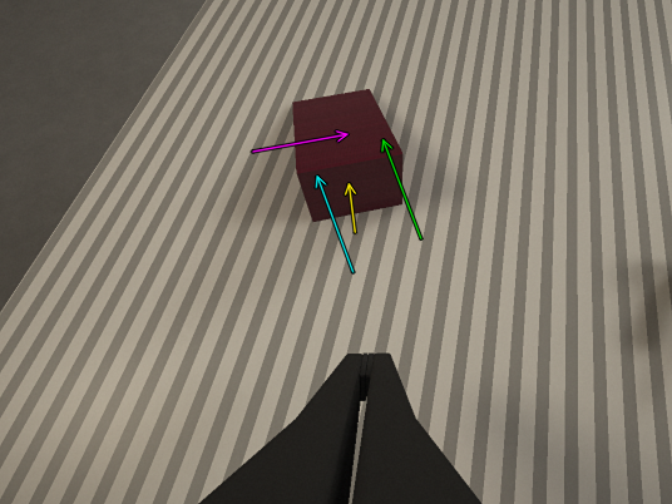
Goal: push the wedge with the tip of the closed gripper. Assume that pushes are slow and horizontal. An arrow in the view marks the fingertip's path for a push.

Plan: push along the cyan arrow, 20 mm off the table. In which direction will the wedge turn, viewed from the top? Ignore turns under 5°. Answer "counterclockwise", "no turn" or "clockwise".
clockwise
